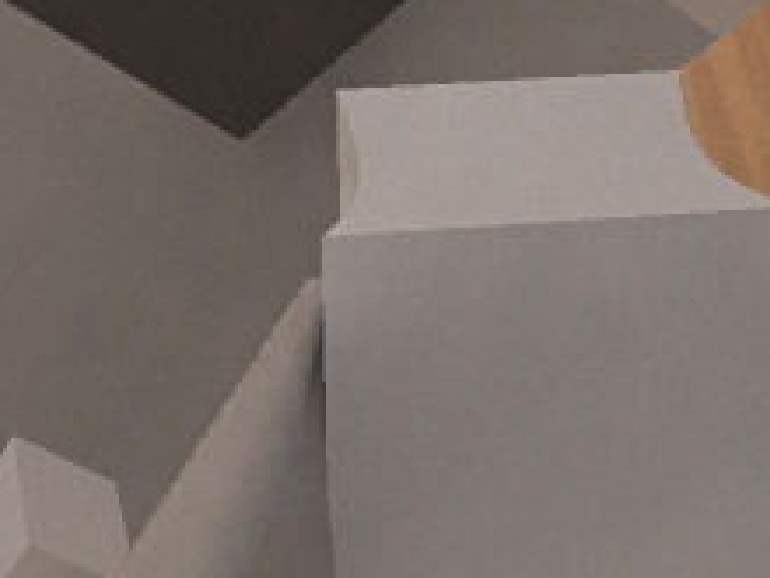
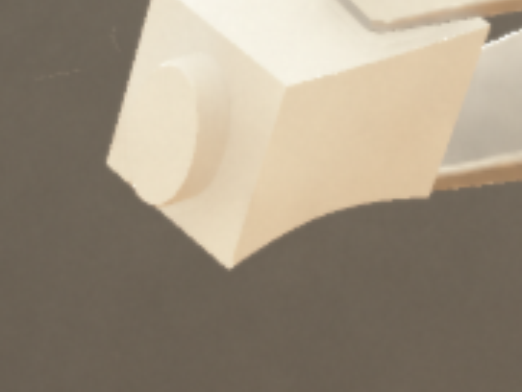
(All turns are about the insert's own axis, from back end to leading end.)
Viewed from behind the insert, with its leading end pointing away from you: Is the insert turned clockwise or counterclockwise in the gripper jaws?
clockwise

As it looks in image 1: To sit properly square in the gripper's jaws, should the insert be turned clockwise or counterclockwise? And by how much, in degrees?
counterclockwise, 5°

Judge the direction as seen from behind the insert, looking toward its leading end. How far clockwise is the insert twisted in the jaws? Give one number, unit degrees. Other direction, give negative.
5

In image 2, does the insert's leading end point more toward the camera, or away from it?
toward

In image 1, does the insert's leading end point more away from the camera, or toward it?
away
